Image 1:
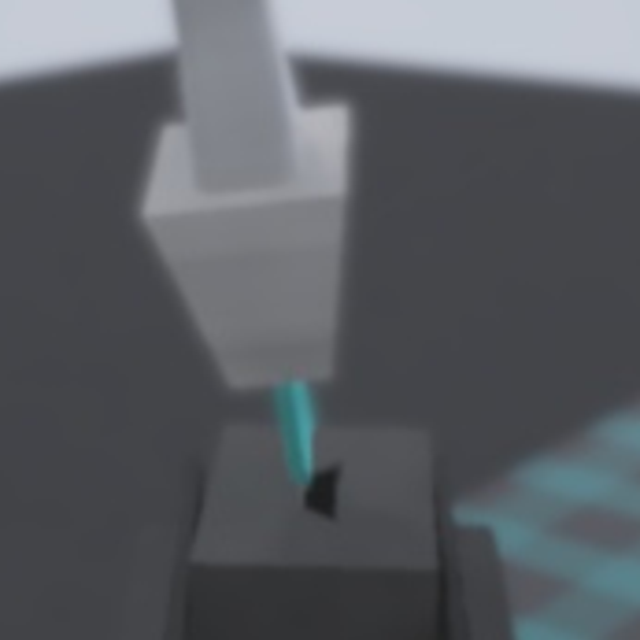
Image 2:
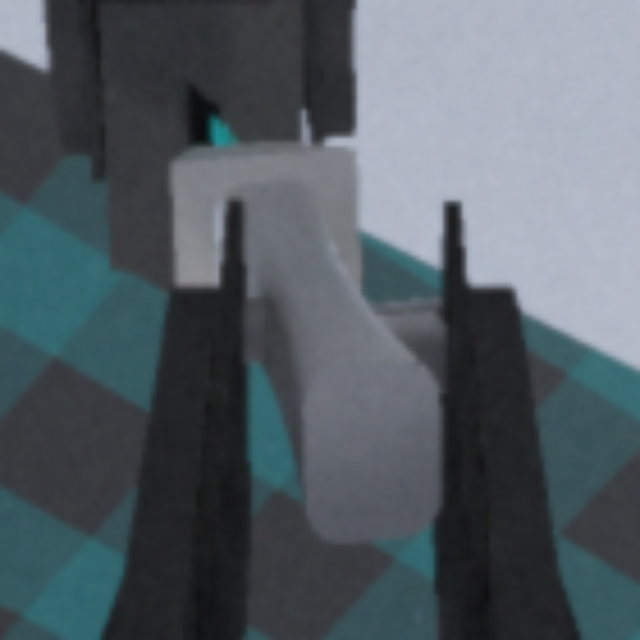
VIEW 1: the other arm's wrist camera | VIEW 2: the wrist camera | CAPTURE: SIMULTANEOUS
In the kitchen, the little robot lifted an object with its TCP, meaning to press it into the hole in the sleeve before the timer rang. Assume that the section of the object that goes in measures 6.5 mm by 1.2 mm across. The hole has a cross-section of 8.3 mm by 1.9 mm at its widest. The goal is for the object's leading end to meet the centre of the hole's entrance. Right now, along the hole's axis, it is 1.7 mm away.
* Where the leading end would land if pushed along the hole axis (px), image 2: [222, 148]
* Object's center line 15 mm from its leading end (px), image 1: [264, 241]
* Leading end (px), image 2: [222, 161]
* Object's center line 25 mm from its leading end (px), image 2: [281, 274]
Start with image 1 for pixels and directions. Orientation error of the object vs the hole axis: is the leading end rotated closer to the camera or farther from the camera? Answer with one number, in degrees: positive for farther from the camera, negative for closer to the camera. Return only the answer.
14.2
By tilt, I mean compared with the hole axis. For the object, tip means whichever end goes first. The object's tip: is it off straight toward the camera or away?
Away, by 14.2°.
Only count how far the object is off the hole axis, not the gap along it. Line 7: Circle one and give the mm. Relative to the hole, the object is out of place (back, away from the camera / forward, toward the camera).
Back, away from the camera, 0.8 mm
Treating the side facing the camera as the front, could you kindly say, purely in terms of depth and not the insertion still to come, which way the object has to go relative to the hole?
Toward the front
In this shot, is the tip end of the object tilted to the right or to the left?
It's tilted to the right.
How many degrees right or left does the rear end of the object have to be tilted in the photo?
8.3° right.
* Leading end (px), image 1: [301, 457]
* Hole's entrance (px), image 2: [204, 140]
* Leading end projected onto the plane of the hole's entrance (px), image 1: [300, 483]
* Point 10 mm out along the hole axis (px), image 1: [322, 330]
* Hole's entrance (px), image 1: [320, 489]
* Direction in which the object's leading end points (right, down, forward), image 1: [0.13, 0.88, 0.45]
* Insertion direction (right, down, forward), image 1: [-0.01, 0.98, 0.22]
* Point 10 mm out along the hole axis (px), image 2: [203, 216]
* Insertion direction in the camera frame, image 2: [-0.06, -0.37, 0.93]
